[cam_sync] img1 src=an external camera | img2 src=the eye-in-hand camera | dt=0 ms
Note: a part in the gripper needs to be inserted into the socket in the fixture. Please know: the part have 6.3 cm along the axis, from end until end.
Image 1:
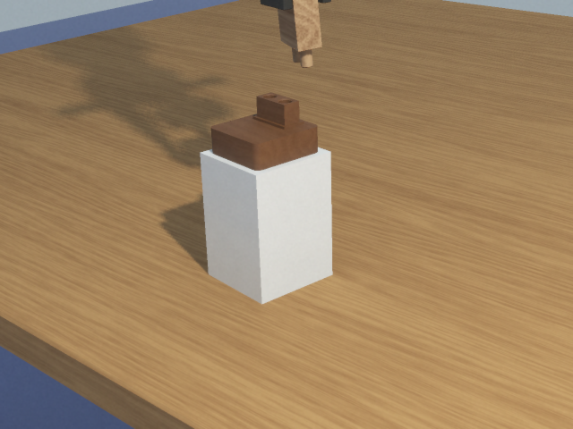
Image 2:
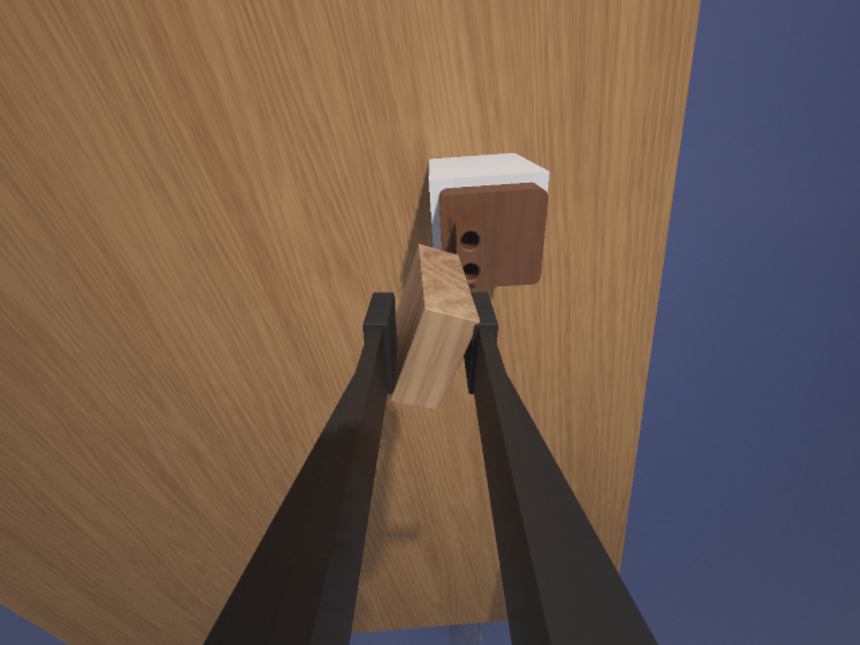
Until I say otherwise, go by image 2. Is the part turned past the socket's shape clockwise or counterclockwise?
clockwise

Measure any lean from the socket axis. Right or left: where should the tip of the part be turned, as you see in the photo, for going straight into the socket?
right

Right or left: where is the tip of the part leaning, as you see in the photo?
left

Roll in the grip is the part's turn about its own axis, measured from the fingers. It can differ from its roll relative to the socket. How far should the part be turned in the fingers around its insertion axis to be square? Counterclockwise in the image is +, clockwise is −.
18°

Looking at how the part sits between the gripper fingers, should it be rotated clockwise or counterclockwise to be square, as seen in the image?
Counterclockwise

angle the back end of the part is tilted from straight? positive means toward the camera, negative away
-3°

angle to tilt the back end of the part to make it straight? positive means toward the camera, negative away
+3°

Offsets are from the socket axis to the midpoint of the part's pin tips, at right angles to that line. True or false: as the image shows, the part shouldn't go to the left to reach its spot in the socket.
True
